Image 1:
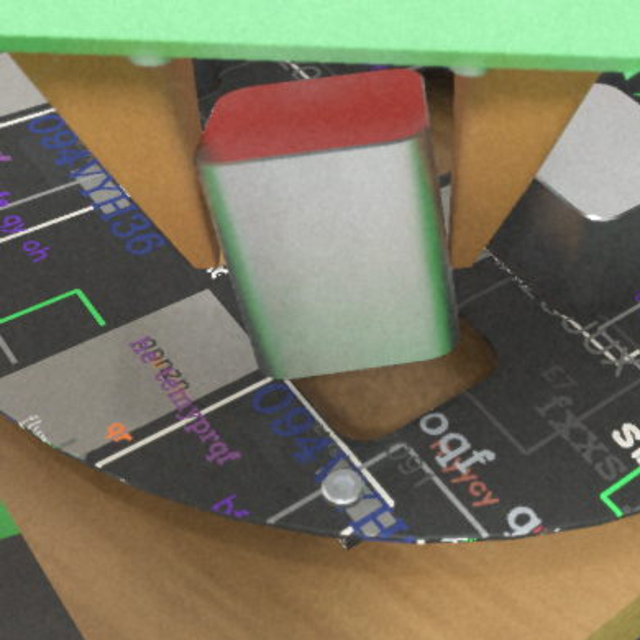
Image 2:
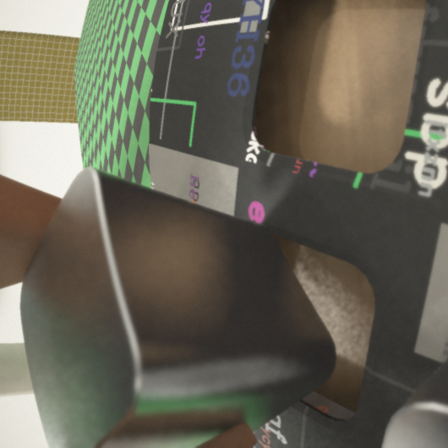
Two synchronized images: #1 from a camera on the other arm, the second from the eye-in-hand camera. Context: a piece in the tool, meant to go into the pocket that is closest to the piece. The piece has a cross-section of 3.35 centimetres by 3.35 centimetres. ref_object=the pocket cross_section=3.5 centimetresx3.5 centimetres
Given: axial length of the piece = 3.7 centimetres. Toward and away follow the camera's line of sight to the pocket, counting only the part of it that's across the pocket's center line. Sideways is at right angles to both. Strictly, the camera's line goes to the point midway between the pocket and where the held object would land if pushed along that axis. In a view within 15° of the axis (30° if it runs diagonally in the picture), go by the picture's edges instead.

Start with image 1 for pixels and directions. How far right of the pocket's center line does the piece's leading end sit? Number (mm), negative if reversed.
-3.3
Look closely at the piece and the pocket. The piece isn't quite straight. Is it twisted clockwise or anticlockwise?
clockwise
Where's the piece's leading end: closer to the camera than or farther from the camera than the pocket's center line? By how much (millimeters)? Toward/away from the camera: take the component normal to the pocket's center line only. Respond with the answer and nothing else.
closer, 2.4 mm
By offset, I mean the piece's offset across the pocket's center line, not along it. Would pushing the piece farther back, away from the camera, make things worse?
No
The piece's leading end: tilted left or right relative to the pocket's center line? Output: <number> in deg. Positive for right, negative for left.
10
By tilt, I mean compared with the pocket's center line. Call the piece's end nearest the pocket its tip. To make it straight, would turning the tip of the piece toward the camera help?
No
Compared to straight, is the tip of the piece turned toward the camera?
Yes
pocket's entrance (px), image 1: (380, 341)
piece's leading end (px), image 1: (361, 317)
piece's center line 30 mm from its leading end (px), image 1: (324, 153)
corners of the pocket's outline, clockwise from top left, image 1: (245, 322), (401, 250), (512, 360), (354, 450)
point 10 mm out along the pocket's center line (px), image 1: (380, 304)
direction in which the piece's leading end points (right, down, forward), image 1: [0.08, 0.80, 0.60]
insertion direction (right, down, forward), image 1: [-0.13, 0.62, 0.78]
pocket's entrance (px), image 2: (289, 328)
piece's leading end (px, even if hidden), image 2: (242, 334)
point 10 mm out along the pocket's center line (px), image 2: (253, 344)
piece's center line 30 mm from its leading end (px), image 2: (100, 330)
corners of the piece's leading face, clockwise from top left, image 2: (261, 215), (347, 363), (231, 444), (171, 309)
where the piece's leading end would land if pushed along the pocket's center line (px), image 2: (275, 320)
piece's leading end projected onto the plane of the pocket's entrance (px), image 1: (362, 351)
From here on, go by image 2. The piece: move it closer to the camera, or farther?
Closer
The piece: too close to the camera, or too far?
Too far
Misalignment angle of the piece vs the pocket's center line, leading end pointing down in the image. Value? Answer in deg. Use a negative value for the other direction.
14
